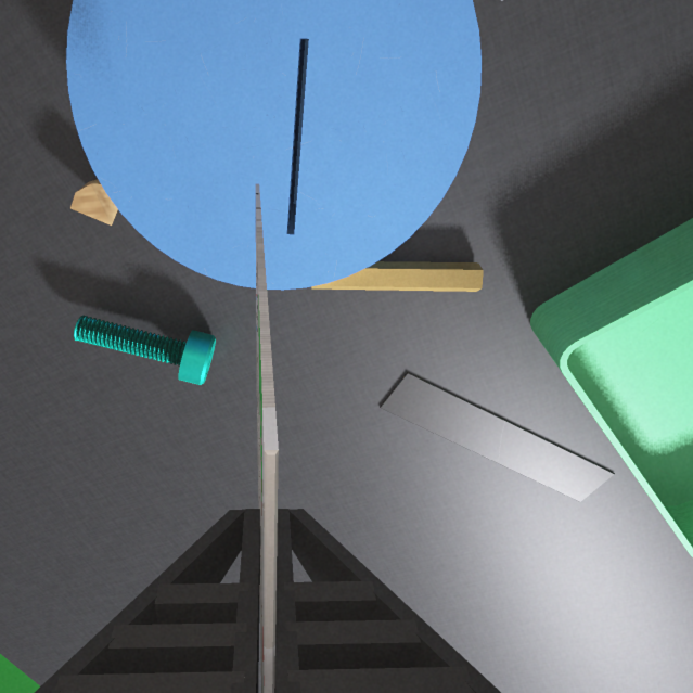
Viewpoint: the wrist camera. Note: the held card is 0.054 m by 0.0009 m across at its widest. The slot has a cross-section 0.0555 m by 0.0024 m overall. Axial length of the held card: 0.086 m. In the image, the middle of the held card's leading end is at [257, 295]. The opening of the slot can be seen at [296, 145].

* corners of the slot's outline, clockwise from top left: [299, 38], [308, 38], [294, 234], [286, 234]
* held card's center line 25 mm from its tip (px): [259, 346]
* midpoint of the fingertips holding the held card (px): [266, 525]
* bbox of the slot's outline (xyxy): [286, 38, 308, 234]
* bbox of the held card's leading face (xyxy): [255, 189, 260, 385]
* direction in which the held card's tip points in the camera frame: [-0.06, -0.41, 0.91]
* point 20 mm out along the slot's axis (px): [292, 159]
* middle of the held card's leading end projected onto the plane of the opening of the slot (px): [275, 234]

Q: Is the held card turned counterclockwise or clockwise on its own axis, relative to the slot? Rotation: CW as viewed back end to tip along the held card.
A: counterclockwise

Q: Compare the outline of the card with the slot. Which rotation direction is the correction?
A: Clockwise

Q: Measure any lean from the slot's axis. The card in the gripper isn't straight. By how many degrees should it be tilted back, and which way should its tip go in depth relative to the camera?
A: 5°, tip toward the camera

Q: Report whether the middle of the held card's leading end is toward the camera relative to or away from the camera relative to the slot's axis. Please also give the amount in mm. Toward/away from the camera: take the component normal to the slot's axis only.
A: away, 28.4 mm

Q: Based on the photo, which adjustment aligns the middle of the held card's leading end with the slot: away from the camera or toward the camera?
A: toward
